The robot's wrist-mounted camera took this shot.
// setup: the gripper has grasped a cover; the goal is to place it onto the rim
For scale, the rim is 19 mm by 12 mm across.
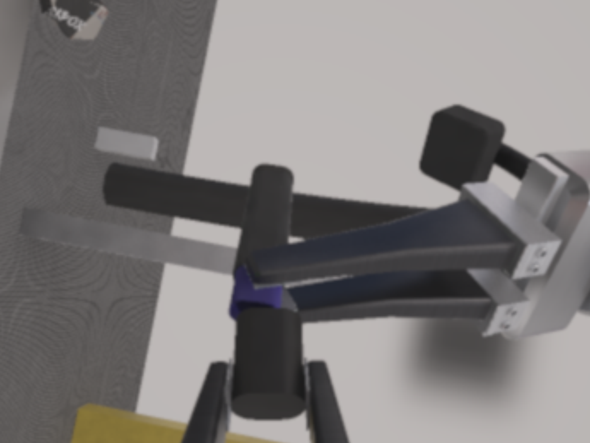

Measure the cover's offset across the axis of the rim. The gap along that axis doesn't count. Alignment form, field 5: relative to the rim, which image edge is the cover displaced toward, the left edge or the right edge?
Right edge

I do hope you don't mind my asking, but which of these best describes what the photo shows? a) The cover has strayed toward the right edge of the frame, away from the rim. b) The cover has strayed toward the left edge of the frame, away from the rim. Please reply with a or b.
a

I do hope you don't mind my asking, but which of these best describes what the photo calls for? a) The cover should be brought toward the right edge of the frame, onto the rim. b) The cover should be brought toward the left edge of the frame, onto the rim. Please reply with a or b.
b

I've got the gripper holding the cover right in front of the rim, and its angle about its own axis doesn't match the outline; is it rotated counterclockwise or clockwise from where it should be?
It's rotated 6.4° counterclockwise from where it should be.

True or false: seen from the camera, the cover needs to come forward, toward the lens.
False

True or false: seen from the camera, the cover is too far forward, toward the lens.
True

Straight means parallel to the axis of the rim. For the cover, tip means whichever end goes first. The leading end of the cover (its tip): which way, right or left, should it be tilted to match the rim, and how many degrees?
Right, 4.4°

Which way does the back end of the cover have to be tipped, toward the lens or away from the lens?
Toward the lens

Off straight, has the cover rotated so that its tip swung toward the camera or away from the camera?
Toward the camera
